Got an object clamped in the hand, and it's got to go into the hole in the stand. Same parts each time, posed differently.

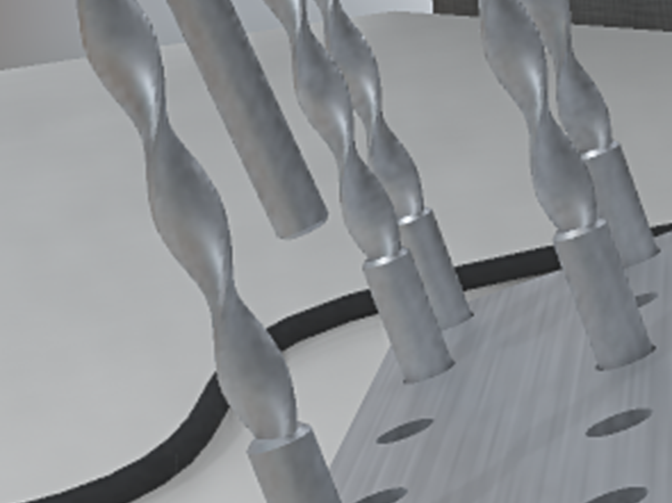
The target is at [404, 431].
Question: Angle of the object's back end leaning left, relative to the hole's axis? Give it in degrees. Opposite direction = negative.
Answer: 4

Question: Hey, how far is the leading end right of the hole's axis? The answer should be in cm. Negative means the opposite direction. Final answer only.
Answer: -0.2
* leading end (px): [305, 230]
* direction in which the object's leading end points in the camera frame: [0.41, 0.87, 0.26]

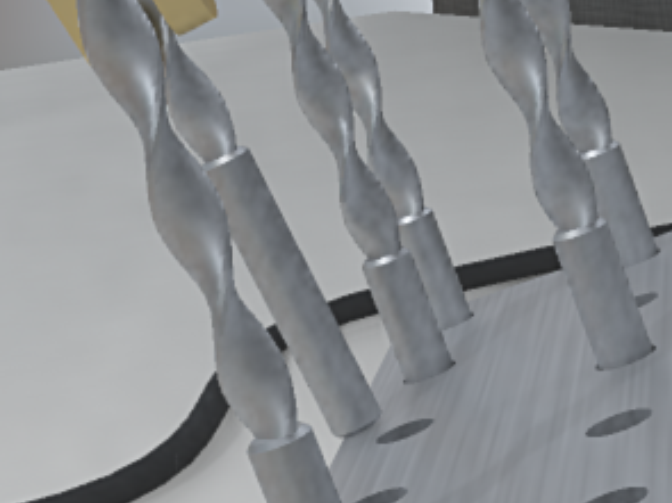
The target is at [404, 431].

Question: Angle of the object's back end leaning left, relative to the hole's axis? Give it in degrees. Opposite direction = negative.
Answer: 5

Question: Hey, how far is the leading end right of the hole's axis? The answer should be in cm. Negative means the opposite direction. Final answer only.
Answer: -0.5
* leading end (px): [359, 427]
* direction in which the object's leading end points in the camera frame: [0.45, 0.87, 0.21]

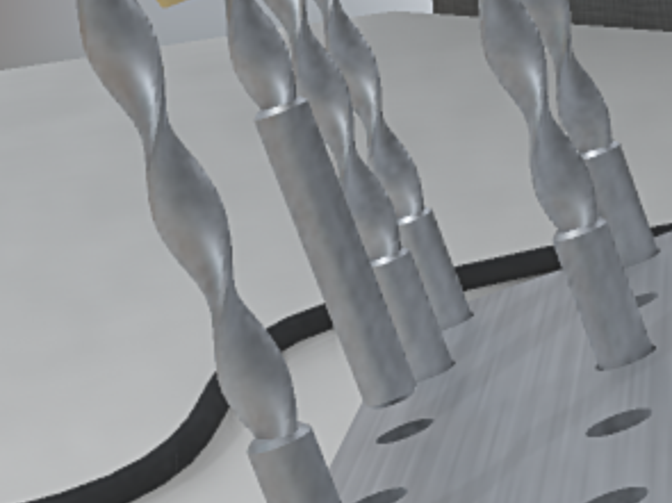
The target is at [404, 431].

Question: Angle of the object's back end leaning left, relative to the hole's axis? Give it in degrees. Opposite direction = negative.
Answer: 0

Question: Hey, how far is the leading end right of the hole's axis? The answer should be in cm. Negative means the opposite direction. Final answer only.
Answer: 0.0
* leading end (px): [392, 399]
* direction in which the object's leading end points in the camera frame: [0.36, 0.91, 0.22]

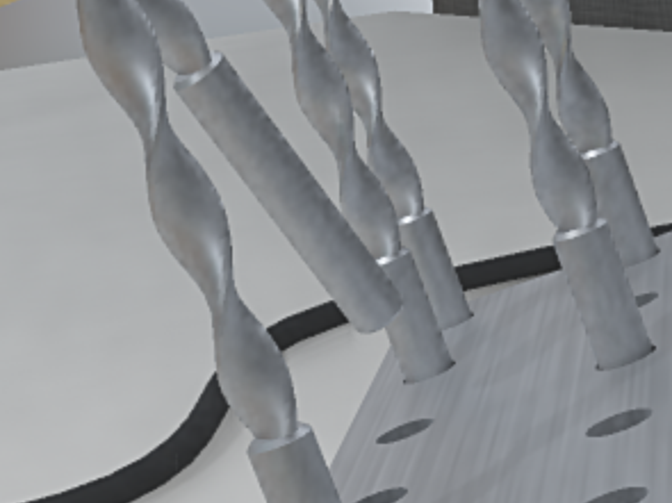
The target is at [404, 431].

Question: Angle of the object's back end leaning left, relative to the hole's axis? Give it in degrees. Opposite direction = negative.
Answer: 15

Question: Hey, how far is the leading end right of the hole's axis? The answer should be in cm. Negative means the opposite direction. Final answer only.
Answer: 0.2
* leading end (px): [382, 317]
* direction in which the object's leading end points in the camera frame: [0.56, 0.72, 0.41]

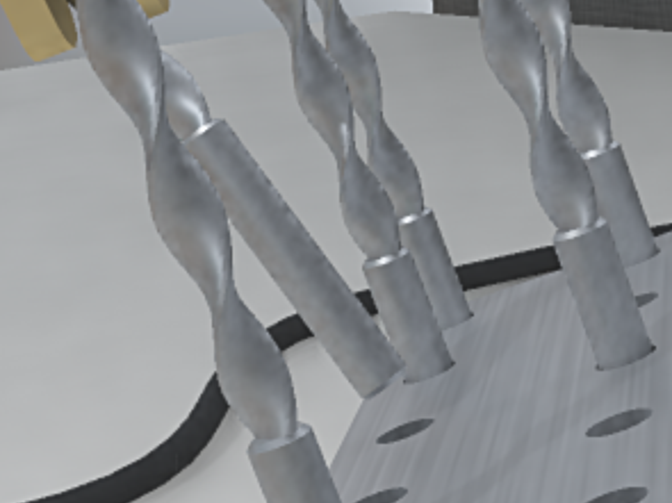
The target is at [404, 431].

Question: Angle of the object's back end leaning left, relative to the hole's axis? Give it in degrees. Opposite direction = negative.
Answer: 15

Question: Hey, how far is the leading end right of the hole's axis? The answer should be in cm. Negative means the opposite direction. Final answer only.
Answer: 0.0
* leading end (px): [387, 386]
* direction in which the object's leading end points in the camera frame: [0.60, 0.80, 0.03]

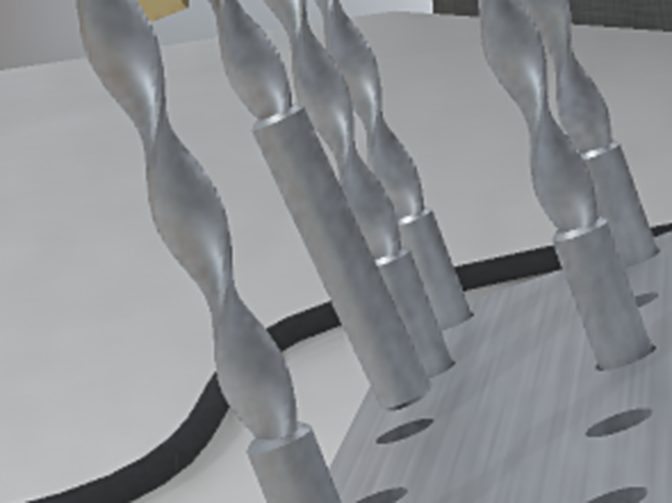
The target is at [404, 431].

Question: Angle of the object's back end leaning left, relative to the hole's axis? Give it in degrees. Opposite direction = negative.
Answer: 4

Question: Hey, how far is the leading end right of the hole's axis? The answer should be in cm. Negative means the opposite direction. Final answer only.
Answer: 0.2
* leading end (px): [408, 400]
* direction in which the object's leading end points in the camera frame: [0.42, 0.88, 0.21]

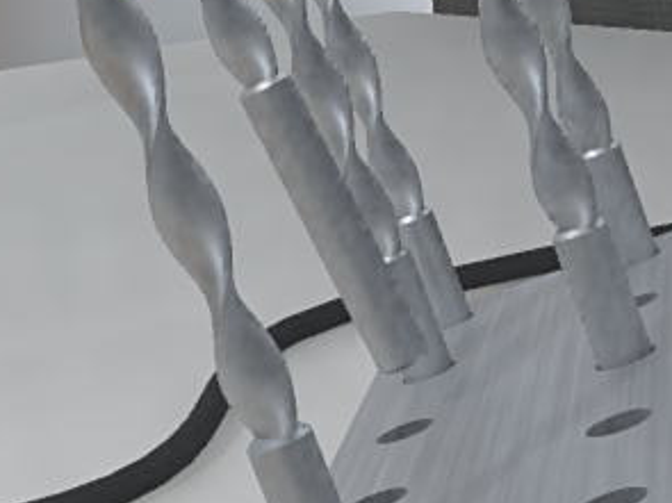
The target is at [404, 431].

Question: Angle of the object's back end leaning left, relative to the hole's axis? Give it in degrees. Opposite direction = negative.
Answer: 6

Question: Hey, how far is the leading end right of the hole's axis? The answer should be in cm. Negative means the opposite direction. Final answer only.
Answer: 0.3
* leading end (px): [406, 364]
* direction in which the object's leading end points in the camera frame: [0.45, 0.87, 0.19]
